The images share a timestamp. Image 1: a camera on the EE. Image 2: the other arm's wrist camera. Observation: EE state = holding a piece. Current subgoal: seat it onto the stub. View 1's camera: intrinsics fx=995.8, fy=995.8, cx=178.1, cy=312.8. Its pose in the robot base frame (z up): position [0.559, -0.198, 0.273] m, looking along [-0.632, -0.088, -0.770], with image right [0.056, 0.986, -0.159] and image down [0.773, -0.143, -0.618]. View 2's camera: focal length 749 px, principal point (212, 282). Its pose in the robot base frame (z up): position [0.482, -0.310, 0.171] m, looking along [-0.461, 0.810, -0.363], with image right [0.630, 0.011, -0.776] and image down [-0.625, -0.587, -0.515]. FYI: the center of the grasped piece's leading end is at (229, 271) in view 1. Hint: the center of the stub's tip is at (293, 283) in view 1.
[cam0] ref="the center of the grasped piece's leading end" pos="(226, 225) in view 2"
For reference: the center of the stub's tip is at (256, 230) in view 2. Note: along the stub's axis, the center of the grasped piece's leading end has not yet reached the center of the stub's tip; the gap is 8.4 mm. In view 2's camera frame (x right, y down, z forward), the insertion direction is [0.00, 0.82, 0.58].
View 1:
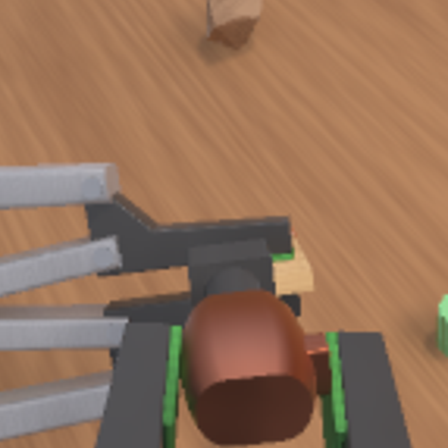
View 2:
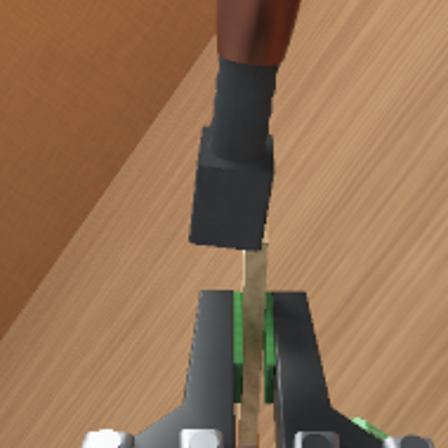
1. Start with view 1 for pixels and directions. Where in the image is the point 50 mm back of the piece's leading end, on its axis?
(245, 364)

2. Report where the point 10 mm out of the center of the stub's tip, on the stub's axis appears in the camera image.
(297, 292)

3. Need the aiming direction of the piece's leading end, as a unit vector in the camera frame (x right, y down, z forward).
[0.00, -0.31, 0.95]

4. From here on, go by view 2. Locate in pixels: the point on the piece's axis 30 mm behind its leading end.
(251, 42)

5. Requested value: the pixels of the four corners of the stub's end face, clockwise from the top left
(244, 219), (266, 220), (268, 242), (245, 242)

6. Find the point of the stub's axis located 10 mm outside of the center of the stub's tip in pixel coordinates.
(258, 182)

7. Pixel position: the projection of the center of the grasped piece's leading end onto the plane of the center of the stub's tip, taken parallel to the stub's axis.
(225, 267)

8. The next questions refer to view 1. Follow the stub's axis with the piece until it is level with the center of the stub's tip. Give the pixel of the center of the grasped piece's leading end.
(229, 264)

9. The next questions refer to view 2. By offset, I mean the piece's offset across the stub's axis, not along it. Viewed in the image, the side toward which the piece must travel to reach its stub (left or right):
Right

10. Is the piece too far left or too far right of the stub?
left

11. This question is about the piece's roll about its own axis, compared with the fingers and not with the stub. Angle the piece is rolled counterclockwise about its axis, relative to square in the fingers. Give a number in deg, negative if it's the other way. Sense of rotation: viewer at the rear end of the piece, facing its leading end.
9

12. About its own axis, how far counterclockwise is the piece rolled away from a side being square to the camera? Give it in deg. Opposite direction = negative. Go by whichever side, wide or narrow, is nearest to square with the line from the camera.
2

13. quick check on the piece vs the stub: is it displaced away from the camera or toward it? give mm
toward the camera, 12 mm

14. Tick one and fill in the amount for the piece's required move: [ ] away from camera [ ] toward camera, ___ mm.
Away from camera, 12 mm

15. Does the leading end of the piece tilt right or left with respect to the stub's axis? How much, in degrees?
left, 6°

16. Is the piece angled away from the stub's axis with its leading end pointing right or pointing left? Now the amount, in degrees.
left, 6°

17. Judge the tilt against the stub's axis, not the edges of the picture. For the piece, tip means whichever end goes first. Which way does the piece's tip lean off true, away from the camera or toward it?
Toward
